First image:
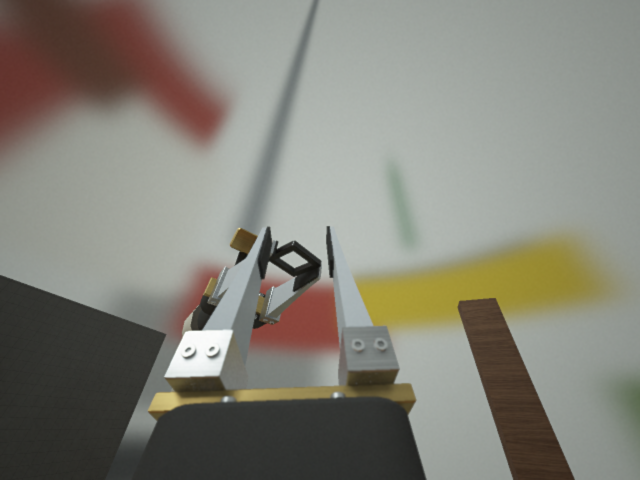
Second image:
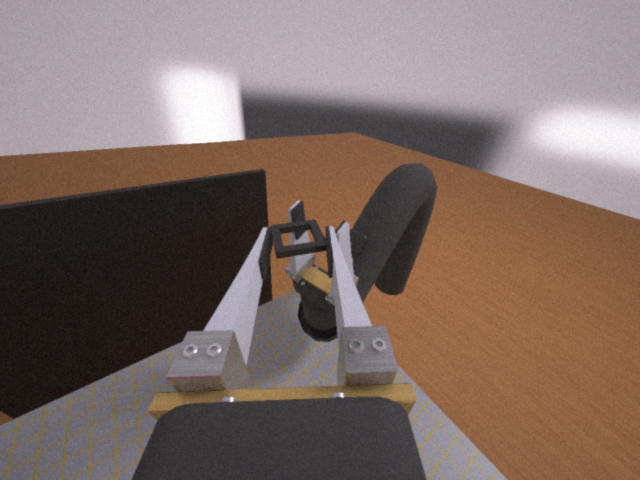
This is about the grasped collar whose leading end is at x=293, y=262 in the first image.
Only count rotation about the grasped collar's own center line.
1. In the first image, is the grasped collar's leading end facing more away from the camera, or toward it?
toward
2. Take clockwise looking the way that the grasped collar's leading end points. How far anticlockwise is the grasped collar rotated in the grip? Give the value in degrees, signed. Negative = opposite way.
+13.1
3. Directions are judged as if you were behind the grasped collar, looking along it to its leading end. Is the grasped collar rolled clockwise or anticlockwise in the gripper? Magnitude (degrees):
13.1° anticlockwise
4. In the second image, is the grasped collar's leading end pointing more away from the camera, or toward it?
away
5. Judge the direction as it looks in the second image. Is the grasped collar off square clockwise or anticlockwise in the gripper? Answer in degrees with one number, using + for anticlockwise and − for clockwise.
+13.1
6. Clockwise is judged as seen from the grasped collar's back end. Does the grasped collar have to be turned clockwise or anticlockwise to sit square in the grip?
clockwise
